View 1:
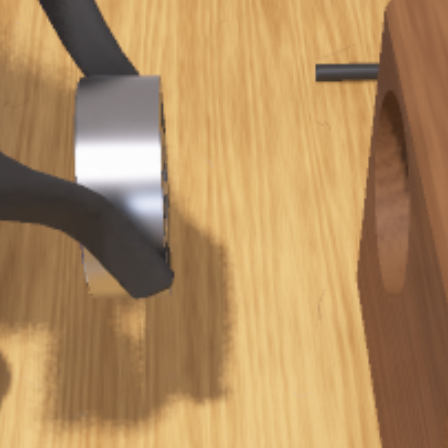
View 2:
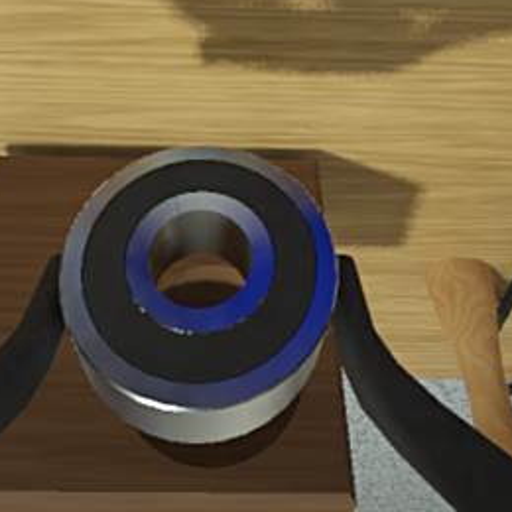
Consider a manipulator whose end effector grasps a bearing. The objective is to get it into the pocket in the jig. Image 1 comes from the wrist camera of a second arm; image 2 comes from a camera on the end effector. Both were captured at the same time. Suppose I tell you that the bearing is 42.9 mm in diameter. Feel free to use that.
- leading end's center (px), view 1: [165, 187]
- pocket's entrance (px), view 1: [390, 198]
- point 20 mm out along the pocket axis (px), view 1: [293, 201]
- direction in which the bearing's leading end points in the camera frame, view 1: [1.00, -0.04, 0.07]
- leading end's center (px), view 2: [201, 298]
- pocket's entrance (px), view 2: [212, 355]
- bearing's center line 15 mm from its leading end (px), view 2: [200, 256]
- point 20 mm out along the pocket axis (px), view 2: [212, 320]
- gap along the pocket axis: 45.6 mm
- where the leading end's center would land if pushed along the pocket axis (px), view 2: [203, 387]
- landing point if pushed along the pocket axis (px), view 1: [394, 180]
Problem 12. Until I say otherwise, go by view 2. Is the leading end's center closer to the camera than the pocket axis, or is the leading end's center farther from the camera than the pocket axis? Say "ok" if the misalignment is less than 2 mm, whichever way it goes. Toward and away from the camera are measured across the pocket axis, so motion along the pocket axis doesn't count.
closer
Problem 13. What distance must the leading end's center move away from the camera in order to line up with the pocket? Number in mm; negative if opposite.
6.6
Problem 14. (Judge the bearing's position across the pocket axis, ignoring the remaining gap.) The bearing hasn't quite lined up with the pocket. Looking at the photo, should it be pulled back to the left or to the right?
It should be pulled back to the right.
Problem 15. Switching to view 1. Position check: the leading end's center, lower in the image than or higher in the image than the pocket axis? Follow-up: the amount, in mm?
higher, 3.6 mm
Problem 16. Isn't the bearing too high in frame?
Yes
